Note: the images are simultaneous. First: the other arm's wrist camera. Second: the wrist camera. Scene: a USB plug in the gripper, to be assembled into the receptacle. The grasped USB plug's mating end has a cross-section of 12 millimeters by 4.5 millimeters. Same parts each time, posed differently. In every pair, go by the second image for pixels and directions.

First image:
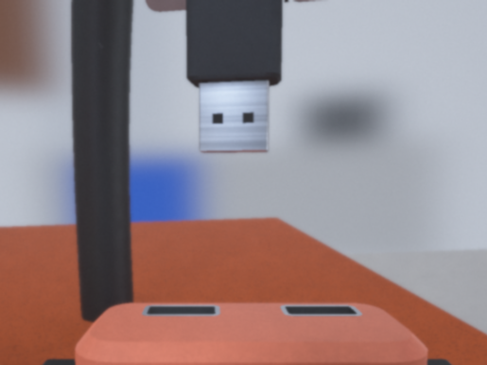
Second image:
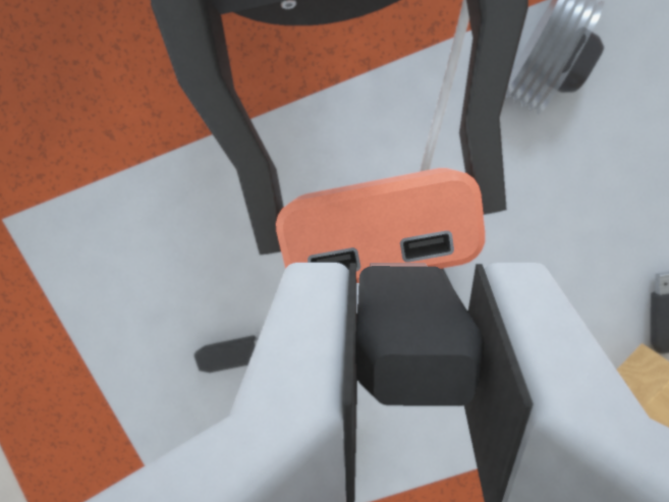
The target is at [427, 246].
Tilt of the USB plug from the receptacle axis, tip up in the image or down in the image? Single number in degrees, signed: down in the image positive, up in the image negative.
0
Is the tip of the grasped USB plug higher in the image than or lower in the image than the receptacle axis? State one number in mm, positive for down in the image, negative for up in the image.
-0.3
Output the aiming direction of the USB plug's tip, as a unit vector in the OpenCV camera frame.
[0.03, -0.28, 0.96]
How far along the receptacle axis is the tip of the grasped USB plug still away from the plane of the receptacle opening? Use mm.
29.5 mm

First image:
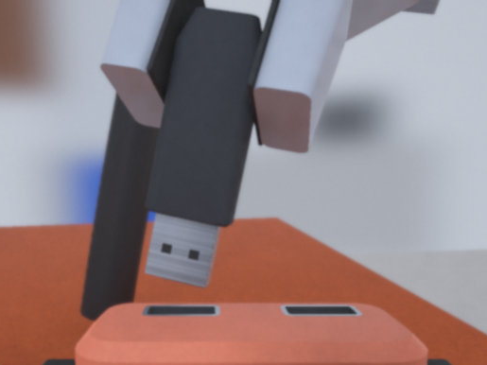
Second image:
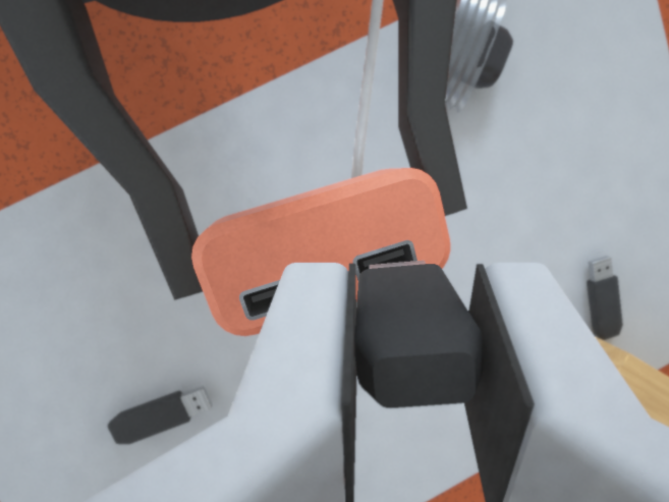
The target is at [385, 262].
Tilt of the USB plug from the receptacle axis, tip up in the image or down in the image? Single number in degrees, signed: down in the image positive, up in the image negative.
-3
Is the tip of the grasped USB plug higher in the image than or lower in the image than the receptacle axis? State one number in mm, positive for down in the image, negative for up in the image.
+1.2
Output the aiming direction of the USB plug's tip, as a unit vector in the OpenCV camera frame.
[0.03, -0.28, 0.96]
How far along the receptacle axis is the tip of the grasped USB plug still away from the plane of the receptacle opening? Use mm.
5.7 mm
